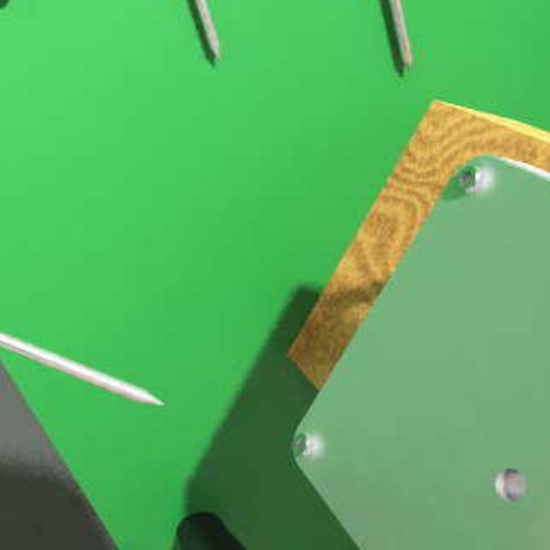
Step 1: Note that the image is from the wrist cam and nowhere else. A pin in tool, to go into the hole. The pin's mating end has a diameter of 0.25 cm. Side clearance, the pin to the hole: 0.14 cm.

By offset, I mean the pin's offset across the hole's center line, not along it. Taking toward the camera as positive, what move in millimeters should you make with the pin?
3 mm

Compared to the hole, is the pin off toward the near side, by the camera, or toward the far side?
Toward the far side, 3 mm.

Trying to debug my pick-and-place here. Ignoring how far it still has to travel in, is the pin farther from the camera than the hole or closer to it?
Farther

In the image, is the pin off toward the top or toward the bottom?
Top

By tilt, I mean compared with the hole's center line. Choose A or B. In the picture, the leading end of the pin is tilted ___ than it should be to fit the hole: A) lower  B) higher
A

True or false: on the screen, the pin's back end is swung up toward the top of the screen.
True

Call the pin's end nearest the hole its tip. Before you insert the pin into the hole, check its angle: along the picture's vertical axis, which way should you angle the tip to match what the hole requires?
Up

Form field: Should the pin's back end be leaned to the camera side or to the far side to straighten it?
The back end should be leaned 19° to the camera side.

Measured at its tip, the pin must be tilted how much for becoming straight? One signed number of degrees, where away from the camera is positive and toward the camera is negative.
+19°

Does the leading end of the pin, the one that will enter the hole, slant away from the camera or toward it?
toward
